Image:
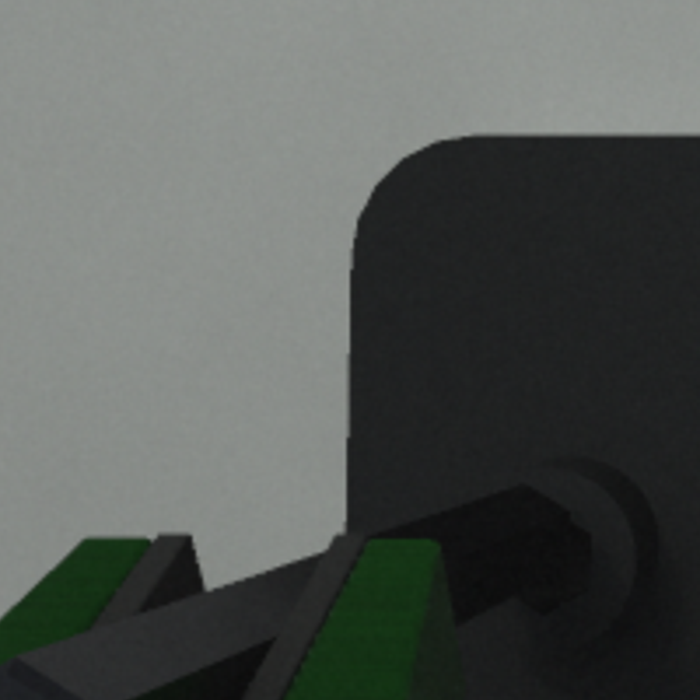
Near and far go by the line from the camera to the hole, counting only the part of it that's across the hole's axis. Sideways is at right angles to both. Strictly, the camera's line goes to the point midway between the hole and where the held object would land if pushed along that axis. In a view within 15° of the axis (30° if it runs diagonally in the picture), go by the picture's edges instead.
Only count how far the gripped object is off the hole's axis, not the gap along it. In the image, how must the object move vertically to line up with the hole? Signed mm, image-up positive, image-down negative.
-2.6 mm
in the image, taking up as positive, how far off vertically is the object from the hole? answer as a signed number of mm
+2.6 mm
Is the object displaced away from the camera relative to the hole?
No
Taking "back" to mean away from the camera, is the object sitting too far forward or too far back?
too far forward
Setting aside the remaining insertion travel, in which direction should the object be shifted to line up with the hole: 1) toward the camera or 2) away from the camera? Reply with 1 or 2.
2
